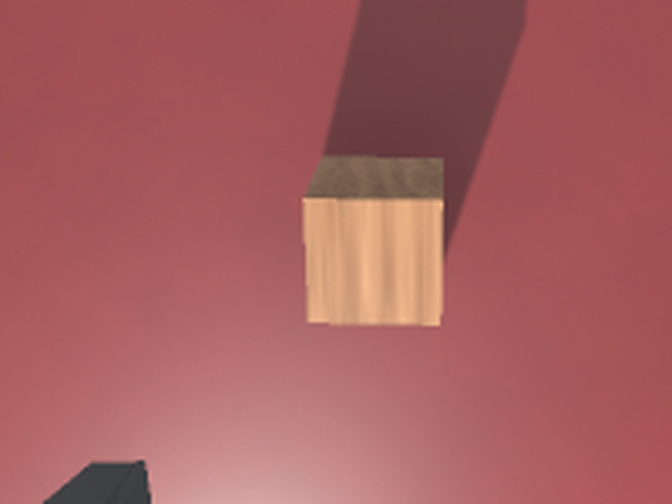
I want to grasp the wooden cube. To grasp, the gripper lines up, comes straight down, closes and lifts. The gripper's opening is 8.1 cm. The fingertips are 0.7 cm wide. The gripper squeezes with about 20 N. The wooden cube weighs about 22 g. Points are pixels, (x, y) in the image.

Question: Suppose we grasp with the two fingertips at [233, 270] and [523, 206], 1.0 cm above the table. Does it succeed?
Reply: Yes
